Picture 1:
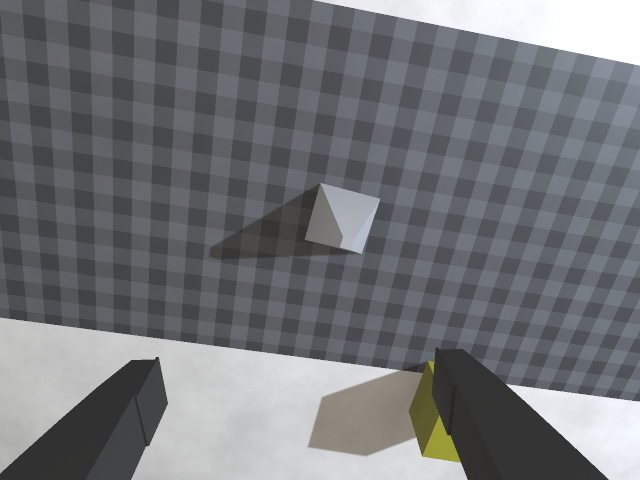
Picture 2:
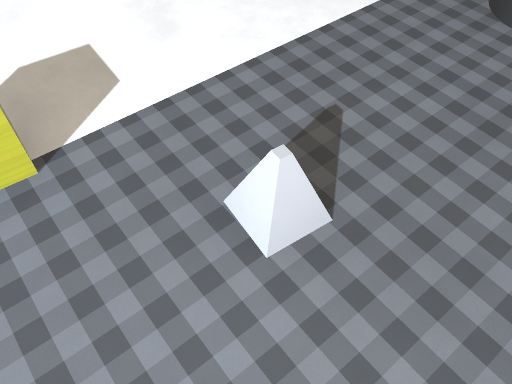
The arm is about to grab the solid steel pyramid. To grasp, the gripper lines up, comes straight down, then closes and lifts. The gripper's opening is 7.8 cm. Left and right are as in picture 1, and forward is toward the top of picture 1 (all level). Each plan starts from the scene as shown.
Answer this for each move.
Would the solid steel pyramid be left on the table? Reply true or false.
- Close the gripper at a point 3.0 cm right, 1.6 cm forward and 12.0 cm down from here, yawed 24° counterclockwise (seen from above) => true
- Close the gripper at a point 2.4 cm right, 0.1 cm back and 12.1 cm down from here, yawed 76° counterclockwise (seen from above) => false
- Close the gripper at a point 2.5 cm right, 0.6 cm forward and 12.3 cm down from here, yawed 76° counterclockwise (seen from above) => false
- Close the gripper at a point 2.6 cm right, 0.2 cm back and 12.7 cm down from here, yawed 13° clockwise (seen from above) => false
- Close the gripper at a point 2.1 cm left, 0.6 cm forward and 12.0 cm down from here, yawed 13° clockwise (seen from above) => true
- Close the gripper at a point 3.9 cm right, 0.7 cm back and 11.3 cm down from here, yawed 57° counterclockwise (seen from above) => true
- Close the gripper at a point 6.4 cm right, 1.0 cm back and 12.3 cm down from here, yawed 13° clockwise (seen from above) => true
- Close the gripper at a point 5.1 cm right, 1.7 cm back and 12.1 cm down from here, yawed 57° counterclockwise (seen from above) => true
